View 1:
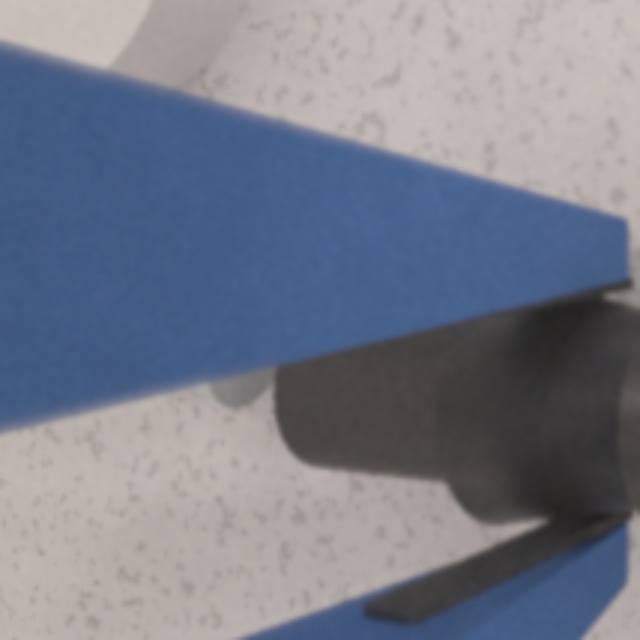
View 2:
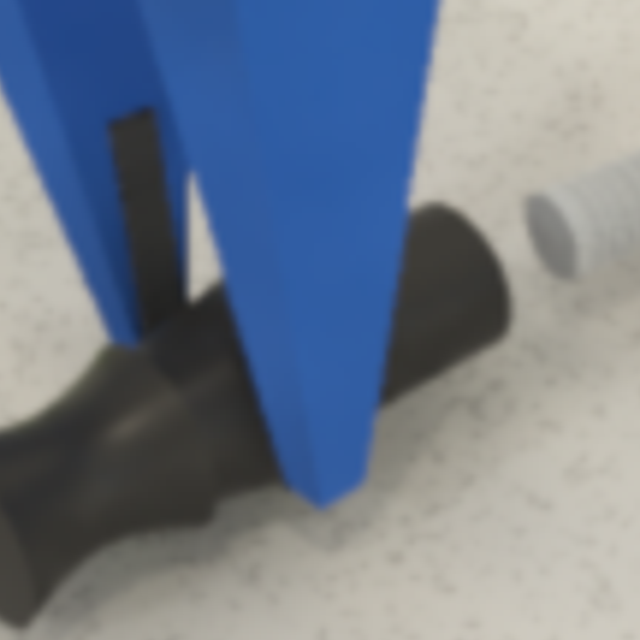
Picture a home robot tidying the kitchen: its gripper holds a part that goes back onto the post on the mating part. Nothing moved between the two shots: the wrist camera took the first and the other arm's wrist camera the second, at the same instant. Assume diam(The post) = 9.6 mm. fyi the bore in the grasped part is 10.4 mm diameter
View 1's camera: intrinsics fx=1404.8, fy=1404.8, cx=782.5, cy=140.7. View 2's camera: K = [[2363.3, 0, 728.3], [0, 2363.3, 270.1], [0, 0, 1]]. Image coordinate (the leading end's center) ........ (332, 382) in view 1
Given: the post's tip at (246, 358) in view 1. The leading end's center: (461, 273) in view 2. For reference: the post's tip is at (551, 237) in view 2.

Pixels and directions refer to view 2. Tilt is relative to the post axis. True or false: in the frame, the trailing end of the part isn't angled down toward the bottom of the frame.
False
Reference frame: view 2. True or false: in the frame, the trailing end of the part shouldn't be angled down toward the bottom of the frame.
True
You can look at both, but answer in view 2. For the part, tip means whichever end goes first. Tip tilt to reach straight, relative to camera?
7° toward the camera.
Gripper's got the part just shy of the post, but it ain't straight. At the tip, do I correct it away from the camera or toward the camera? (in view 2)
Toward
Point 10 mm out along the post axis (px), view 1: (328, 379)
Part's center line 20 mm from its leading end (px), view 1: (513, 398)
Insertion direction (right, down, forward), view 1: [-0.91, -0.14, 0.39]
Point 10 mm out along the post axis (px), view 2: (467, 272)
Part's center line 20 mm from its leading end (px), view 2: (298, 360)
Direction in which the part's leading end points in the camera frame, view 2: [0.70, -0.41, 0.59]
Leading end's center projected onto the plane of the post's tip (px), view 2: (550, 235)
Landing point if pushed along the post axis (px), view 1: (245, 359)
